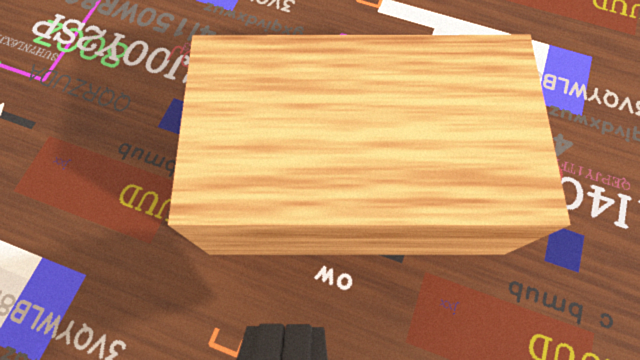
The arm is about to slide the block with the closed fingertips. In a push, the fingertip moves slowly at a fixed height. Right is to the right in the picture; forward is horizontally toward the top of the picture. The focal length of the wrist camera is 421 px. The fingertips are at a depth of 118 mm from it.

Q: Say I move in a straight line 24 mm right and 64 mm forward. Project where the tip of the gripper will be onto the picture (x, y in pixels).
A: [363, 139]

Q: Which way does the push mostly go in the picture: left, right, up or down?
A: up

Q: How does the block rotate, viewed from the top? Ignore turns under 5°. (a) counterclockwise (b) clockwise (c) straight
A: c

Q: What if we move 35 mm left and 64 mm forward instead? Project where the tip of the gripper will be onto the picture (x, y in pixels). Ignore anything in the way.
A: [185, 141]

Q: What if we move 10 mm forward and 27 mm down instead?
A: [293, 315]

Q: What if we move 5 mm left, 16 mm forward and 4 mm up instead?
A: [267, 288]

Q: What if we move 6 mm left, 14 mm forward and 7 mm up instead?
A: [264, 295]

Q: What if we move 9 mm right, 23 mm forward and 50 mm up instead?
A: [318, 224]

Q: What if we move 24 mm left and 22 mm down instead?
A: [218, 346]
